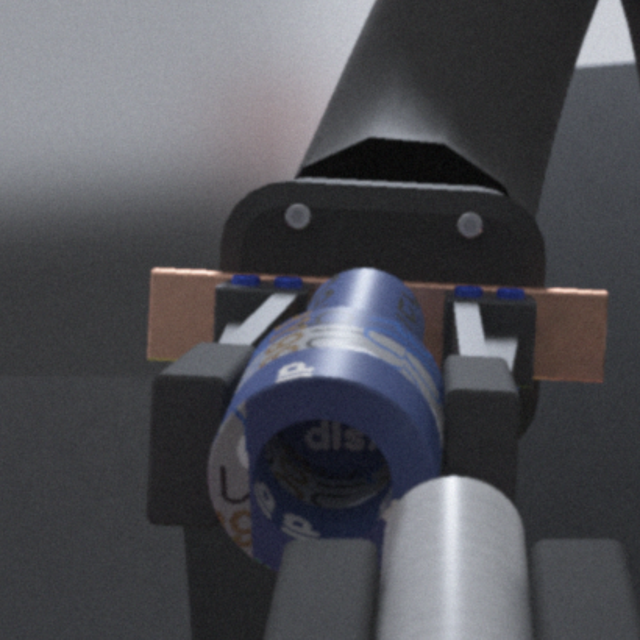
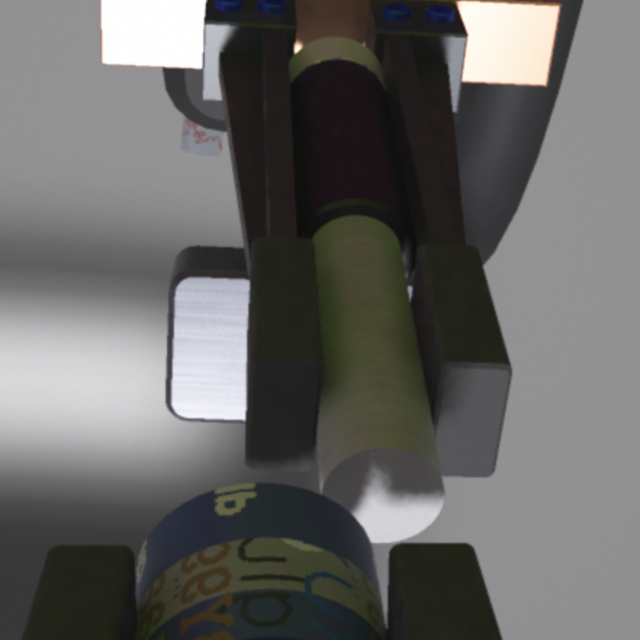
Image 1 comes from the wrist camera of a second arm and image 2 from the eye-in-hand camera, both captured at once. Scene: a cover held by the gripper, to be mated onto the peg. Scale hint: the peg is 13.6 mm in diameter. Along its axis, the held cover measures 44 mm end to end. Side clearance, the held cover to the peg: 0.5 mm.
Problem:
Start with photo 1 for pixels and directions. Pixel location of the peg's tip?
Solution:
x=454, y=540

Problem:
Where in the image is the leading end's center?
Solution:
x=322, y=482

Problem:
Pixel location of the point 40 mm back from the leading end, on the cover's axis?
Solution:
x=362, y=335

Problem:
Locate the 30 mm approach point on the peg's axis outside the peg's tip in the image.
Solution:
x=454, y=412

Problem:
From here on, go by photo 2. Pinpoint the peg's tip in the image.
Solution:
x=382, y=496

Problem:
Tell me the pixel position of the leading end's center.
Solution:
x=256, y=570

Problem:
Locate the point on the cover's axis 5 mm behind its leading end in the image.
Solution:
x=258, y=608

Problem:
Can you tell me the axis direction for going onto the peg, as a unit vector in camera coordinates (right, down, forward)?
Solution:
[-0.02, -0.50, 0.87]

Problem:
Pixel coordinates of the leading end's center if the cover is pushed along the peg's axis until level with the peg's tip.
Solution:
x=256, y=494

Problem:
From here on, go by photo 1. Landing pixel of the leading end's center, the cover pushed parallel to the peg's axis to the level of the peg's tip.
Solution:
x=311, y=538

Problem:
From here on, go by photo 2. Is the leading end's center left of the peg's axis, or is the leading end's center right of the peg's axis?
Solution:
Left

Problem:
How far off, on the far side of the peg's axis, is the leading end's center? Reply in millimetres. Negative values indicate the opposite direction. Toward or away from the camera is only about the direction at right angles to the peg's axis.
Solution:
-1.3

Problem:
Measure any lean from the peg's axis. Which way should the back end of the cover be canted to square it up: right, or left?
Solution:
It should be canted left.

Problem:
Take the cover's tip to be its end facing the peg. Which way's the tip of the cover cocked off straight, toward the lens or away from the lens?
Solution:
Toward
